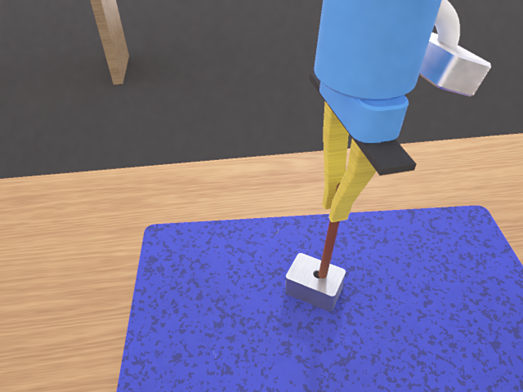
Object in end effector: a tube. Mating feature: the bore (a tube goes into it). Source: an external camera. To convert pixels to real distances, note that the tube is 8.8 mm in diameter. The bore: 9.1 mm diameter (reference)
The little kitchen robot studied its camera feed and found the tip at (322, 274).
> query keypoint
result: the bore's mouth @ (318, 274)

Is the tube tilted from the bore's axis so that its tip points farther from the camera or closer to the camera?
closer
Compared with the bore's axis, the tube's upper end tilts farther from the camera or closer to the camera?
farther
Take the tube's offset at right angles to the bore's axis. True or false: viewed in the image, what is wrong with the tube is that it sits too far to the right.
True
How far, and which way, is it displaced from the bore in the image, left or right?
4.5 mm right
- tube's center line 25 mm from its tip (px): (326, 258)
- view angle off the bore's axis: 37 deg
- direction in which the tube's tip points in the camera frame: [-0.04, 0.74, 0.67]
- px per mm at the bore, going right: 1.0
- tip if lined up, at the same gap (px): (318, 273)
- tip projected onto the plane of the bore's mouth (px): (322, 275)
